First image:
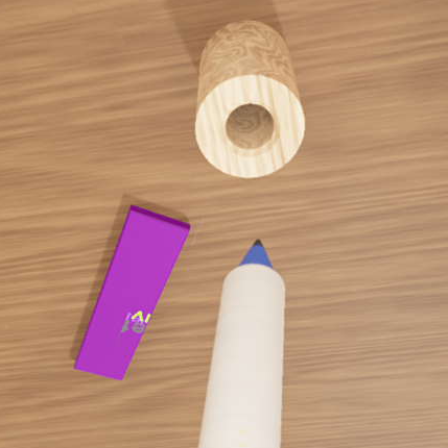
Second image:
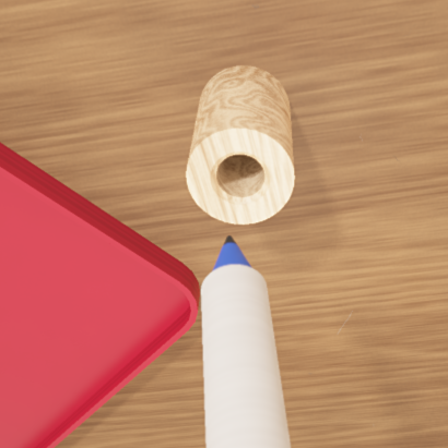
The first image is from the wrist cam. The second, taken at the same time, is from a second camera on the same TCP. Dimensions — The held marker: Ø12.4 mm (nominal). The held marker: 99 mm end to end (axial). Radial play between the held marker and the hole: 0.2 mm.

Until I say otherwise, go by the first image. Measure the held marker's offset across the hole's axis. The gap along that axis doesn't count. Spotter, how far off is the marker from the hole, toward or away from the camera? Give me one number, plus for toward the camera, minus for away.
-8.0 mm
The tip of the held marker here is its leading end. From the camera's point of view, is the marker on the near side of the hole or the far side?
The far side.
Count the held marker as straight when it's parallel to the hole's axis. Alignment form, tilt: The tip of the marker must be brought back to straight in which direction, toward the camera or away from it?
The tip must be brought back 1.9° toward the camera.
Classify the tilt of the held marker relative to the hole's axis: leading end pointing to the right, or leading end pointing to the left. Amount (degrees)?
right, 5.5°
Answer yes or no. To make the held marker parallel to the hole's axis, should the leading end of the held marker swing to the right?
no
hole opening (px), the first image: (249,129)
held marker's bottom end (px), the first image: (258,241)
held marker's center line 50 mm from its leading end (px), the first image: (241,423)
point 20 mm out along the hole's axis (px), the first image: (252,169)
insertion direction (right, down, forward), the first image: [0.00, -0.70, 0.72]
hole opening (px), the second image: (240,179)
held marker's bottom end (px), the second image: (229,237)
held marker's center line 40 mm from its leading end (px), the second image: (242,386)
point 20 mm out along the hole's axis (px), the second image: (237,222)
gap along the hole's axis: 37.3 mm
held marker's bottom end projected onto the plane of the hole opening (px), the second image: (236,151)
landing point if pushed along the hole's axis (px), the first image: (252,157)
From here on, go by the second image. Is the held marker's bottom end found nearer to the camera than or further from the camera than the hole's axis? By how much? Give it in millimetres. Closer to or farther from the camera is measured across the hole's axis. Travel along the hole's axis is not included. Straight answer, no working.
nearer, 7.8 mm
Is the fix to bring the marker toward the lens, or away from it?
Away from the lens, 7.8 mm.
